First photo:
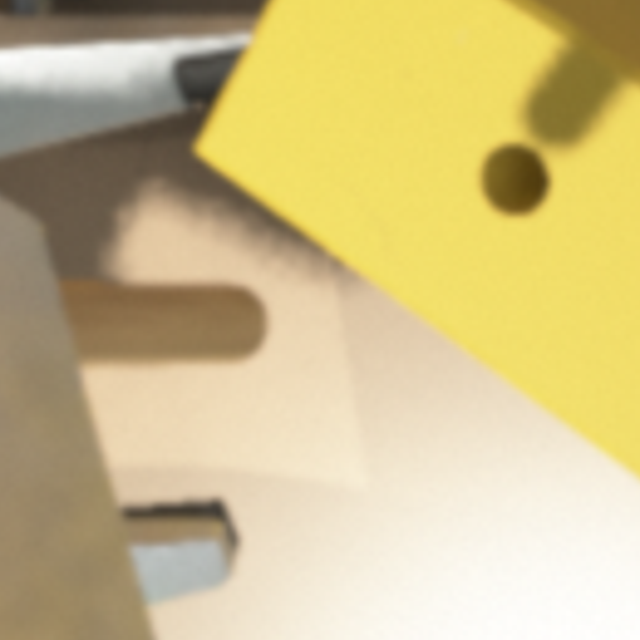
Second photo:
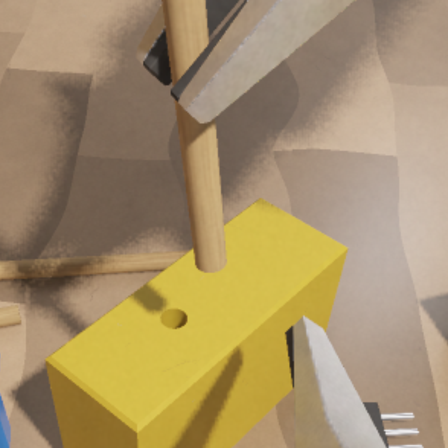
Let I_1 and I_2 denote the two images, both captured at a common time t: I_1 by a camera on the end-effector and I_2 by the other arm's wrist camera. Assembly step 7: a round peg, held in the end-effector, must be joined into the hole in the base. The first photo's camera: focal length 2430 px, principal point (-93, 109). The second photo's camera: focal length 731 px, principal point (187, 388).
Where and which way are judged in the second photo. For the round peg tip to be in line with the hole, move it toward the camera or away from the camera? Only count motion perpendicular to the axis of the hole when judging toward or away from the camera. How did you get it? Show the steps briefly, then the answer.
The second photo: tip at (210, 262), hole at (174, 318)
The first photo: tip at (233, 323), hole at (514, 179)
Let g be the gap along the axis, d the offset away from the second photo's camera, and s the offset to the right in the second photo
s ≈ 6.9 mm
In the second photo it looks 10.2 mm out along the axis: 0.67 g + 0.74 d - 0.02 s = 10.2
In the first photo it looks 21.7 mm out along the axis: 0.43 g - 0.9 d + 0.07 s = 21.7
Solving: g = 27.1 mm, d = -10.6 mm
Answer: Away

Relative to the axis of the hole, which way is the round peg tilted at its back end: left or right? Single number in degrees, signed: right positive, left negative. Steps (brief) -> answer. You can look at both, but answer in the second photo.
Tip at (210, 262)
30 mm back along its center line: (194, 109)
If it were straight, that would be at (221, 113)
The difference has a component of 26.1 px left
At about 6.74 px/mm, that's 26.1 / 6.74 = 3.9 mm
Its back end leans asin(3.9 / 30) = 7° that way, so its tip points right
Answer: -7

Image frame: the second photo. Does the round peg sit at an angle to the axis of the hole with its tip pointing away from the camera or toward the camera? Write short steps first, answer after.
If it were straight, the round peg would be seen about 46° from end-on
It's seen about 49° from end-on
Its back end leans 49 - 46 = 3° away from the camera, so its tip points toward the camera
Answer: Toward
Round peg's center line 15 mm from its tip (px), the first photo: (123, 324)
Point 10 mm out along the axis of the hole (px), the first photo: (457, 191)
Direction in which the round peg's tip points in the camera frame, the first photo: [0.61, 0.07, 0.79]
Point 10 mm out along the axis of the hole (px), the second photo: (174, 286)
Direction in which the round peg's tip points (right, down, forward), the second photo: [0.10, 0.63, 0.77]
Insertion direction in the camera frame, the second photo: [-0.02, 0.60, 0.80]
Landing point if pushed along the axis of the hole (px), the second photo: (204, 357)
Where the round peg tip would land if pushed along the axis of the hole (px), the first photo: (407, 278)

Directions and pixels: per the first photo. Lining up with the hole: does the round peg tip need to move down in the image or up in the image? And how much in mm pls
5.7 mm up
